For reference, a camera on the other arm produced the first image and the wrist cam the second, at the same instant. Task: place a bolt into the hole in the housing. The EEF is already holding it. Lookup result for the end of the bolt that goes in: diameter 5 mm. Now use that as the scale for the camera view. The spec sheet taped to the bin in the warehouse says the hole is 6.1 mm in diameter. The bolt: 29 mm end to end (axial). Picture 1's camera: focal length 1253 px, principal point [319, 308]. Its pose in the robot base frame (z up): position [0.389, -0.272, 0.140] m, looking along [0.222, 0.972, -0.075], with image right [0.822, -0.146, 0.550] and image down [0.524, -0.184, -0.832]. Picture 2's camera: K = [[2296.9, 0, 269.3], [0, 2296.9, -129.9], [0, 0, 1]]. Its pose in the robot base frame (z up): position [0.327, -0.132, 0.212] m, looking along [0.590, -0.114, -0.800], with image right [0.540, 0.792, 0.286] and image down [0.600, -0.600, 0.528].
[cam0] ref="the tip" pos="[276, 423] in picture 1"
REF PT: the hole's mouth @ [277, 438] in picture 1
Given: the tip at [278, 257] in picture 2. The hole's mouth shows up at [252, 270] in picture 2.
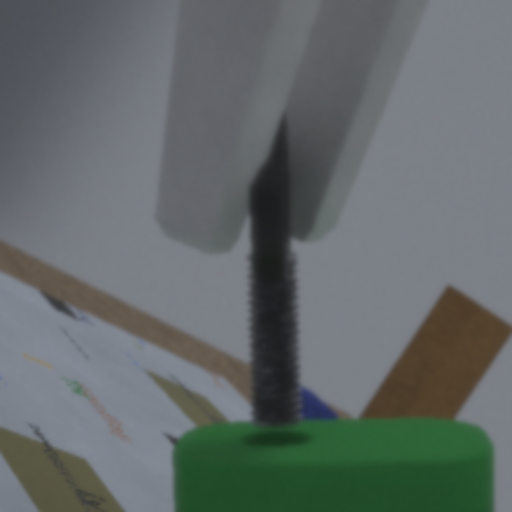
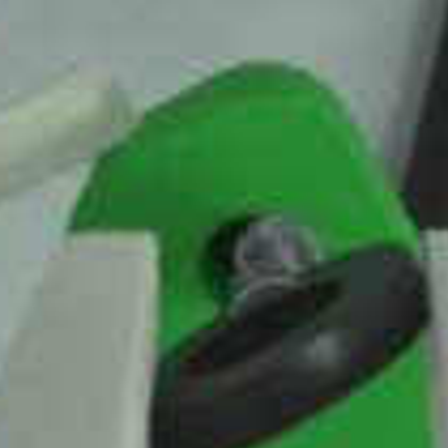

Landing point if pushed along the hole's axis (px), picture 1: [276, 434]
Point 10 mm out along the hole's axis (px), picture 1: [274, 330]
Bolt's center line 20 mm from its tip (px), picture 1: [271, 208]

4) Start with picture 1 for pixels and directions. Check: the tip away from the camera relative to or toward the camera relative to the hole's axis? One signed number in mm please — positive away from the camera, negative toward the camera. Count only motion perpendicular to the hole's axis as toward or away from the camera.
1.8

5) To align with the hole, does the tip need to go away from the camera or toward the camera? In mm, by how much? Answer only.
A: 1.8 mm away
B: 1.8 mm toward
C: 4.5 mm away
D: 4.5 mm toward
B
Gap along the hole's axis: 1.1 mm
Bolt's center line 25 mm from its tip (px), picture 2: [276, 378]
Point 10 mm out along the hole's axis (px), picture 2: [249, 313]

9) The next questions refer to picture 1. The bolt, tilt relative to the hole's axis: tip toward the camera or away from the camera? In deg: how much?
0°
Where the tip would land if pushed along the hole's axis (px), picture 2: [278, 253]
